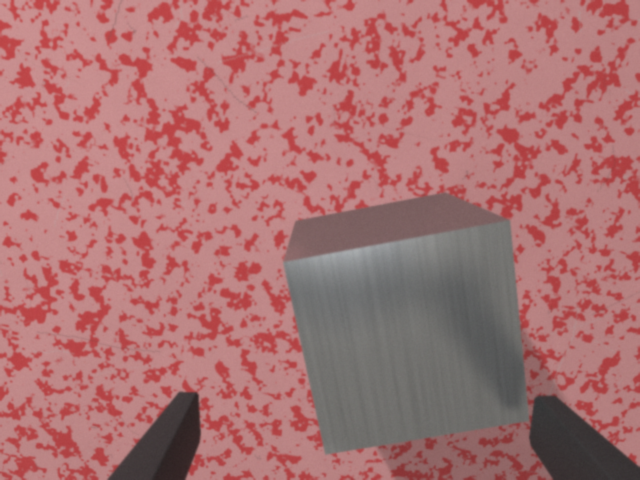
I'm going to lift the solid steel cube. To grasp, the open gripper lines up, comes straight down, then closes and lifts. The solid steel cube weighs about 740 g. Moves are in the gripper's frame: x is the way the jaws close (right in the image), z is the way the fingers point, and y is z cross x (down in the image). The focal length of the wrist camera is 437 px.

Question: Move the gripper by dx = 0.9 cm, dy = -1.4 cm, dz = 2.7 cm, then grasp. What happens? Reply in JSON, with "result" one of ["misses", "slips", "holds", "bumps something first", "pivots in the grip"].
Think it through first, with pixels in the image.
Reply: Open fingertips: (262, 302) and (524, 304)
Their height above the table: 2.4 cm
Way in: clear.
The fingers overlap it by 2.2 cm from their tips.
Width at the pads: 4.8 cm
Once gripped, the pads press on it about 10° from head-on.
Weight: about 740 g
Center of mass: (393, 304), 0.1 cm horizontally from the middle of where it's gripped
The pads can hold that.
Answer: {"result": "holds"}
